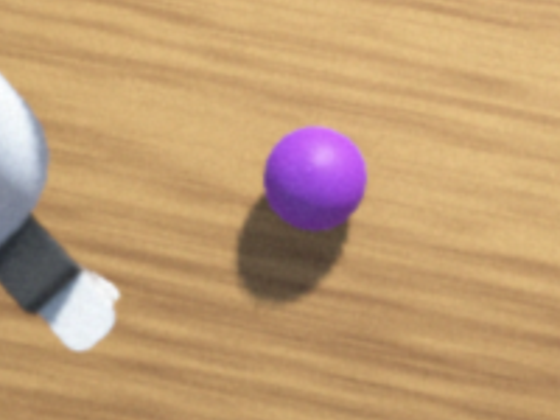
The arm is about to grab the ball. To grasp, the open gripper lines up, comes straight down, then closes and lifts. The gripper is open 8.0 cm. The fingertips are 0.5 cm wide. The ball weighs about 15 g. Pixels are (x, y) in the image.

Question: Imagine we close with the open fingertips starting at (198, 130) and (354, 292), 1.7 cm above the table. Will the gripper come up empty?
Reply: Yes
